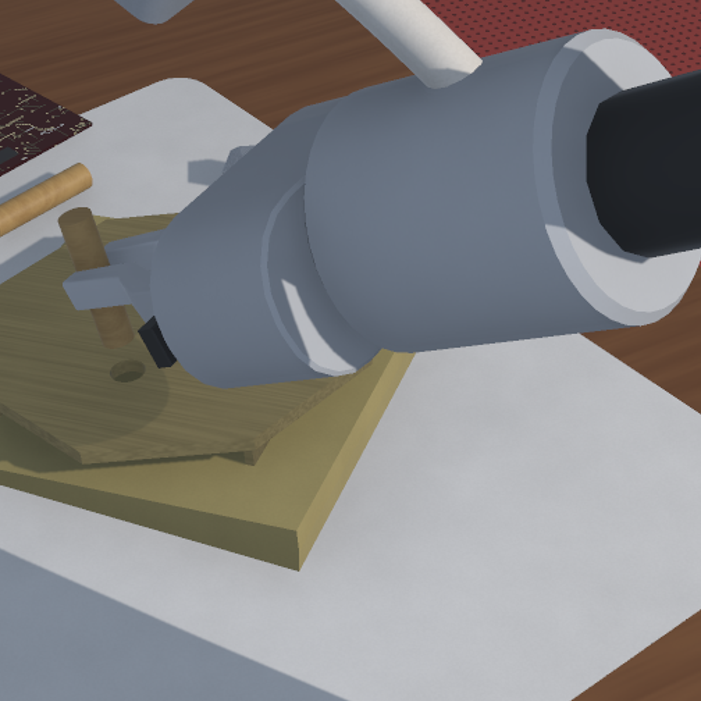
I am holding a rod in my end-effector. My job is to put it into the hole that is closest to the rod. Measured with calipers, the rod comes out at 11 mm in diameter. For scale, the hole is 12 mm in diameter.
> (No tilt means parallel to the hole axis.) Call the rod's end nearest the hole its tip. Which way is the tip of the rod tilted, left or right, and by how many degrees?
Right, 8 degrees
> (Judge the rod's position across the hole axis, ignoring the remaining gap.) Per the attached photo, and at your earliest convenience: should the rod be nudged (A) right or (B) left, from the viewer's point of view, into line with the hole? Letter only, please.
A
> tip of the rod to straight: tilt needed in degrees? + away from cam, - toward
+6°
